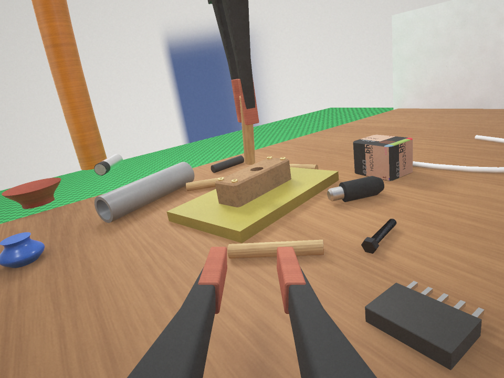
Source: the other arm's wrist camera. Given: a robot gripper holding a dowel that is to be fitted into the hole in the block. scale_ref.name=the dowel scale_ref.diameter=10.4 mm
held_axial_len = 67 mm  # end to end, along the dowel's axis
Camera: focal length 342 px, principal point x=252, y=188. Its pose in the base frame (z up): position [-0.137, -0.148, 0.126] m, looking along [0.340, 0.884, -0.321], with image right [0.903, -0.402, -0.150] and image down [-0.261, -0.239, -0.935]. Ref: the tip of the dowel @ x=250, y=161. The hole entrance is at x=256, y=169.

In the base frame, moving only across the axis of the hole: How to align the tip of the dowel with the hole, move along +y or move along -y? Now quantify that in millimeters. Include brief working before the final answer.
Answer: Move right ≈ 5.6 mm, along [0.93, -0.37, 0.00]
Move farther from the camera ≈ 8.1 mm, along [0.37, 0.93, 0.00]
y: 5.6 × -0.37 + 8.1 × 0.93 = 5.5 mm
So: 5.5 mm +y
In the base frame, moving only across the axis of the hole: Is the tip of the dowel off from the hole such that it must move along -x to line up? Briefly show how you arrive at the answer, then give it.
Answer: Move right ≈ 5.6 mm, along [0.93, -0.37, 0.00]
Move farther from the camera ≈ 8.1 mm, along [0.37, 0.93, 0.00]
x: 5.6 × 0.93 + 8.1 × 0.37 = 8.2 mm
So: no
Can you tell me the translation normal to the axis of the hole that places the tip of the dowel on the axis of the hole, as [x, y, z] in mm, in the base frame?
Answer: [8.2, 5.5, 0.0]
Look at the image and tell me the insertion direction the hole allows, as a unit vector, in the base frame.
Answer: [0.00, 0.00, -1.00]
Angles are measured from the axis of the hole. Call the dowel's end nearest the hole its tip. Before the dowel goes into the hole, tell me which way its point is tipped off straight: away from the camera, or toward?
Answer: Away
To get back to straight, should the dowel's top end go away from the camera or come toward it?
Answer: Away
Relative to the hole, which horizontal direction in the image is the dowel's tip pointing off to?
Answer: Left
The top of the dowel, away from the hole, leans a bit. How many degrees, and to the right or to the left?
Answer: 4° to the right
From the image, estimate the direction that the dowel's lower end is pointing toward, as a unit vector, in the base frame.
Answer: [0.05, 0.34, -0.94]
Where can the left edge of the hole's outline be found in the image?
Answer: x=250, y=170
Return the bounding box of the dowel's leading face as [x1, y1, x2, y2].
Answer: [244, 159, 255, 164]
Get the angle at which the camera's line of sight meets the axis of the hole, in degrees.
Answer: 74
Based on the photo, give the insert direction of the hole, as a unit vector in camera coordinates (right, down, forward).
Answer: [0.15, 0.94, 0.32]
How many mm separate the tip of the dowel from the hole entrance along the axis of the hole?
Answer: 10.4 mm
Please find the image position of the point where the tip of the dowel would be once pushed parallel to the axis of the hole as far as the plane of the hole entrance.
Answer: x=251, y=172
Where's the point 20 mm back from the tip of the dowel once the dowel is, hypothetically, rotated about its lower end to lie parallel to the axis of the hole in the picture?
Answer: x=246, y=141
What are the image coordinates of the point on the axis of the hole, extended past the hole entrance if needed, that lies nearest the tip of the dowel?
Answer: x=255, y=159
